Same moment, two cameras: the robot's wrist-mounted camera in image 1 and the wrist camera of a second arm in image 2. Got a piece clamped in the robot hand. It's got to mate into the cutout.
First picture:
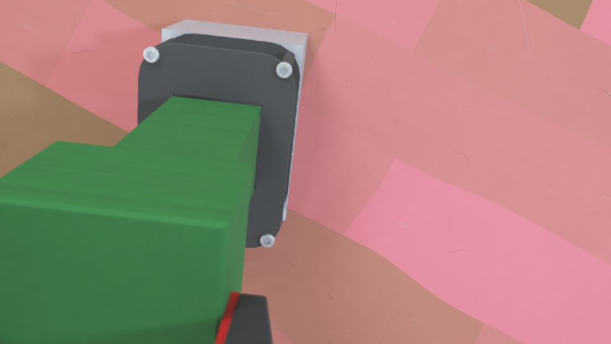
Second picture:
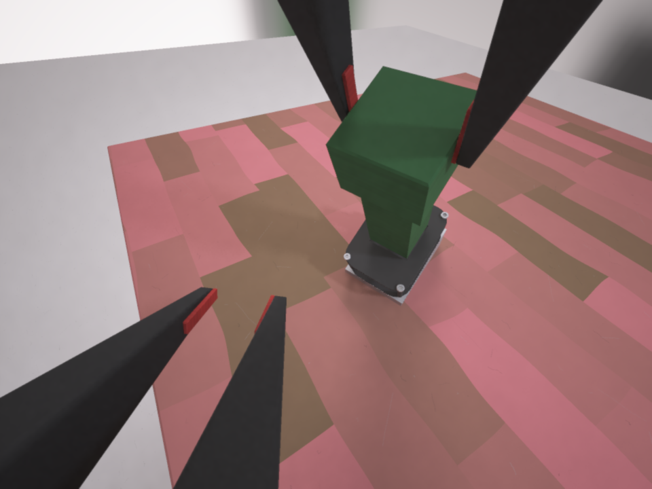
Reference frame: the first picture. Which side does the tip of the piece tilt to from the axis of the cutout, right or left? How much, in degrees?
0 deg
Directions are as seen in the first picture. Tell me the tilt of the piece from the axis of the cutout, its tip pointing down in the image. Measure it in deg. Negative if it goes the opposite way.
0
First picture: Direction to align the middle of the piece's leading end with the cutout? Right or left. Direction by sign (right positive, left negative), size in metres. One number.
0.0001
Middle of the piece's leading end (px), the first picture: [213, 144]
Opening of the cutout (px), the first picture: [215, 142]
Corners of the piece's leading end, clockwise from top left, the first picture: [172, 96], [260, 106], [253, 189], [168, 179]
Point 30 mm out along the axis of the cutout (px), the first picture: [201, 164]
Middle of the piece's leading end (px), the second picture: [398, 231]
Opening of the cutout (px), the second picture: [398, 233]
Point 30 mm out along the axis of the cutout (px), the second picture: [398, 219]
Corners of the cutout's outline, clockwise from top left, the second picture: [390, 208], [428, 225], [406, 260], [369, 240]
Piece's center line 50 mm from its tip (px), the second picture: [399, 205]
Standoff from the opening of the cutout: 0.0034 m
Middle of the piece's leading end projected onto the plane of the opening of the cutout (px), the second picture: [398, 233]
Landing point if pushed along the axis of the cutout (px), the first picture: [215, 141]
